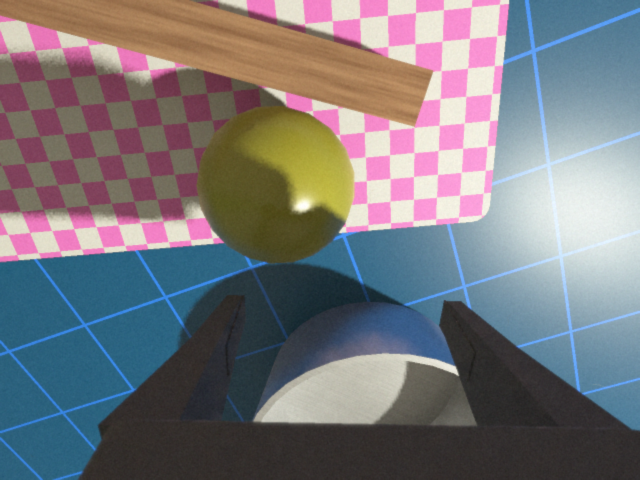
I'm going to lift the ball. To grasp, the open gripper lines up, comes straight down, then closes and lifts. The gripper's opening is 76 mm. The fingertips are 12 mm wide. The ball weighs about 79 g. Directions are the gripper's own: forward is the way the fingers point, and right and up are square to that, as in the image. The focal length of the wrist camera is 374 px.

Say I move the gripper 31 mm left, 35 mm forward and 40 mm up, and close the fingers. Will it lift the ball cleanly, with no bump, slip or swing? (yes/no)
yes
